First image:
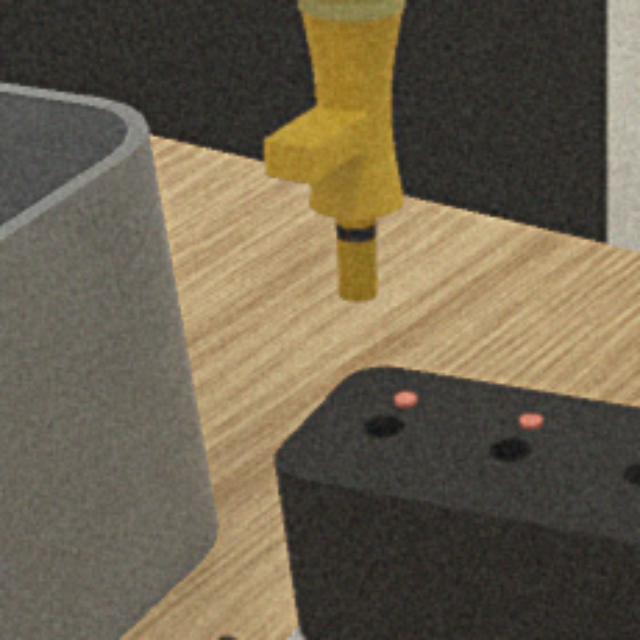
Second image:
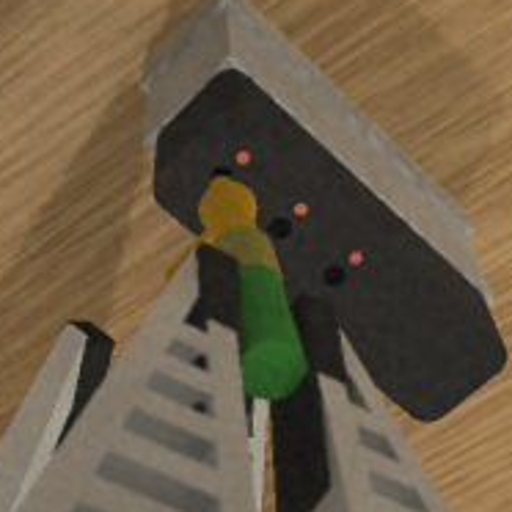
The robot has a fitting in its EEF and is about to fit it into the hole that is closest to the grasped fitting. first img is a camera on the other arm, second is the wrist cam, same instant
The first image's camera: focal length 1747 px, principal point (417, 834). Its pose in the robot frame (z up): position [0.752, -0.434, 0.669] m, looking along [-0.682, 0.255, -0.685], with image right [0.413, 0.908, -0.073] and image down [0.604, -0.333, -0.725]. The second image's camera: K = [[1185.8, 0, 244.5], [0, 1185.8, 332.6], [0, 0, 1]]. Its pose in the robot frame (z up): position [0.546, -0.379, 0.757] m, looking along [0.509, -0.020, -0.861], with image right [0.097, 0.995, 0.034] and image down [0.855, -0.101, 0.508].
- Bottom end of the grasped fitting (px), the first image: (357, 294)
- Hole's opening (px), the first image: (383, 427)
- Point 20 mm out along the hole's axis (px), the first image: (362, 215)
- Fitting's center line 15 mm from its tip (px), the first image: (354, 120)
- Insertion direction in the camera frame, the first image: [0.07, 0.72, 0.69]
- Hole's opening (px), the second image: (221, 177)
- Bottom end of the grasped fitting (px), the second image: (221, 186)
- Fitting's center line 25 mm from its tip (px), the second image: (242, 260)
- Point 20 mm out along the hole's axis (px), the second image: (224, 234)
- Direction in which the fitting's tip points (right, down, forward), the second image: [-0.12, -0.48, 0.87]
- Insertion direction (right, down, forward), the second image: [-0.03, -0.51, 0.86]
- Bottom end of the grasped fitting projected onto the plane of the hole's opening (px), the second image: (220, 156)
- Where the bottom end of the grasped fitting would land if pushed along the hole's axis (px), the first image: (369, 409)
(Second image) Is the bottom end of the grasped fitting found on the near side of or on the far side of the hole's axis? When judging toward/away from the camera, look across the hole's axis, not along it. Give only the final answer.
Near side
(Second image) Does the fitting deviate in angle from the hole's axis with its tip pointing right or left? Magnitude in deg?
5° left
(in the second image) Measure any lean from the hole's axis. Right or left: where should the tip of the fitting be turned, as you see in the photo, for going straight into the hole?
right
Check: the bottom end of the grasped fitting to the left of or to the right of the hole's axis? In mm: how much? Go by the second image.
0.1 mm left
